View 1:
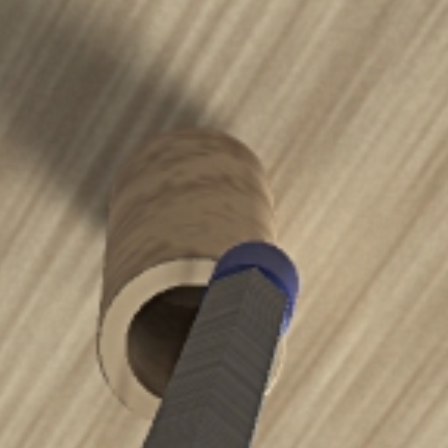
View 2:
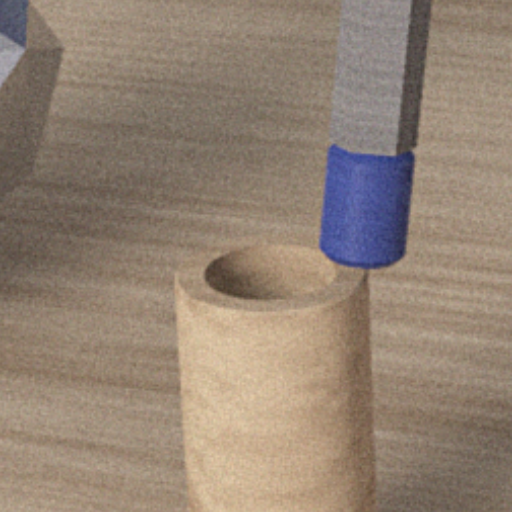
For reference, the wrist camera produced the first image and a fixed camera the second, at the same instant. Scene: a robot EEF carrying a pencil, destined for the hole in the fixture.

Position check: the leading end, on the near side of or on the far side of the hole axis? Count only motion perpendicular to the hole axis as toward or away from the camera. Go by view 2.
Near side
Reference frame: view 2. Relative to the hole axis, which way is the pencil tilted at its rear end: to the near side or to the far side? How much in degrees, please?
Far side, 7.5°
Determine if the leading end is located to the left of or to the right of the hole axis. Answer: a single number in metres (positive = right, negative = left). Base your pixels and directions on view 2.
0.010
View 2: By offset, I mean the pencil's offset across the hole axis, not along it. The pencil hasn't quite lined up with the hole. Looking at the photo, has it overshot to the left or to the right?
It has overshot to the right.
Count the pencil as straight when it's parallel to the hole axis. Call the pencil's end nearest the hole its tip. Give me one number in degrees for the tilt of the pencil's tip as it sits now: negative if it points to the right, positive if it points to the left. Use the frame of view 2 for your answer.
+7.4°
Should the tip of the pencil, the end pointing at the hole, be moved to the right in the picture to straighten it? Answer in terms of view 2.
Yes
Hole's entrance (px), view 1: (191, 345)
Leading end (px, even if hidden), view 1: (255, 282)
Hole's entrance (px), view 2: (270, 271)
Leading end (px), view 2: (361, 258)
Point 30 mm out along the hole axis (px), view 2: (259, 27)
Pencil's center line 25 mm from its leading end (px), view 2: (382, 42)
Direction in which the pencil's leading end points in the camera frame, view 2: [-0.06, 0.94, 0.34]
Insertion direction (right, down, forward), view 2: [0.08, 0.89, 0.45]
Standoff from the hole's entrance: 0.004 m
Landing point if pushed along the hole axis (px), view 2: (362, 288)
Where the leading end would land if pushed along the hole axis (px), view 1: (254, 269)
